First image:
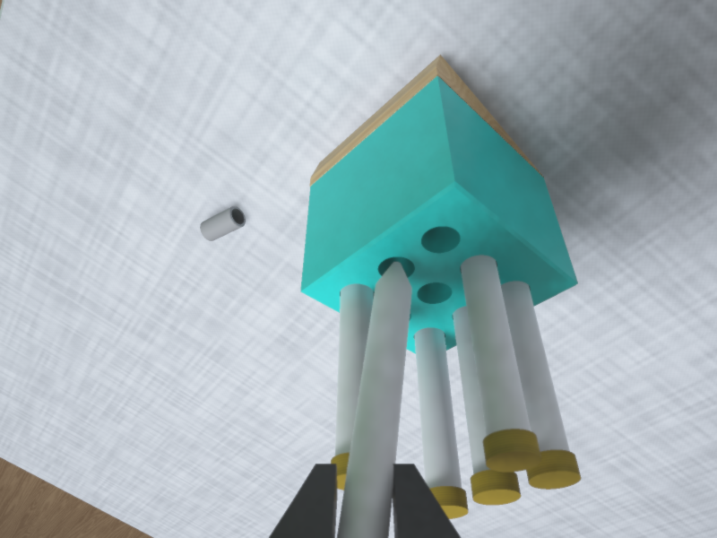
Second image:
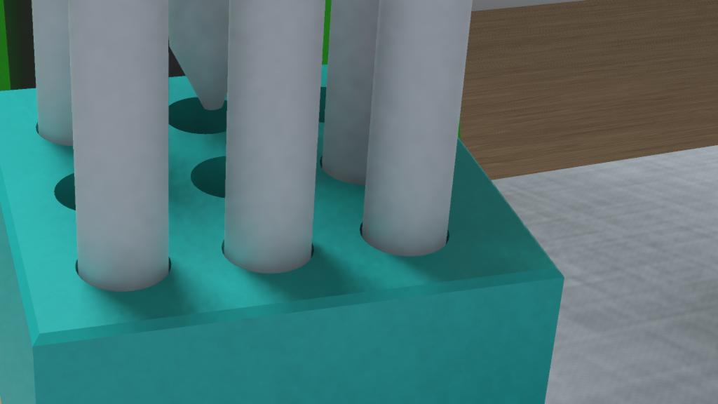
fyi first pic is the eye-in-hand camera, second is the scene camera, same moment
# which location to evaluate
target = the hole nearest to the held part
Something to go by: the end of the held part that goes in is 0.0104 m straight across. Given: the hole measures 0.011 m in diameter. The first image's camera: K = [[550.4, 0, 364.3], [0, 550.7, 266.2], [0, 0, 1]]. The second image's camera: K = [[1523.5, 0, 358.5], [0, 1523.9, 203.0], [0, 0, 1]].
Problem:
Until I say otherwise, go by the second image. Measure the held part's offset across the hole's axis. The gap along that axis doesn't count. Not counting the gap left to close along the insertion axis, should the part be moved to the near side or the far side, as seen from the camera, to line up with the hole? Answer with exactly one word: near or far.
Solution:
near
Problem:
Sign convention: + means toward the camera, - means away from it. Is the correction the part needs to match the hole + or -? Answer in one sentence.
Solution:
The correction is +.
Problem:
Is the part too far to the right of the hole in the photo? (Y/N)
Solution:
Y
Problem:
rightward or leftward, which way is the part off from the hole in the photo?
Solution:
rightward
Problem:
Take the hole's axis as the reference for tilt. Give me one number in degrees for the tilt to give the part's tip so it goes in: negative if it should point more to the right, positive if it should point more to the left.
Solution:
+5°
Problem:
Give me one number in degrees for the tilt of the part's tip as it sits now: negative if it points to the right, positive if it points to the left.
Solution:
-5°
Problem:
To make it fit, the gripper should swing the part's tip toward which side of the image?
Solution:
Left
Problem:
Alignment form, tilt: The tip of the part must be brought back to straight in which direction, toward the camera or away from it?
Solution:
The tip must be brought back 6° away from the camera.
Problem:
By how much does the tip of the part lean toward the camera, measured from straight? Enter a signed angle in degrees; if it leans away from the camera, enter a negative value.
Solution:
6°
